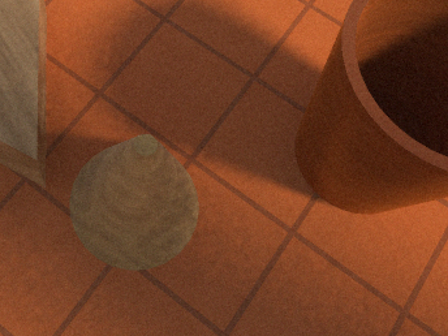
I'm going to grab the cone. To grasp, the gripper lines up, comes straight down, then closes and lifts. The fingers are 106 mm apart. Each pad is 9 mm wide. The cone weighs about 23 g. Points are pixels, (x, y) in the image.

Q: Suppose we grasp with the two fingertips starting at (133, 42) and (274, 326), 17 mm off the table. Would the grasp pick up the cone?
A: No.
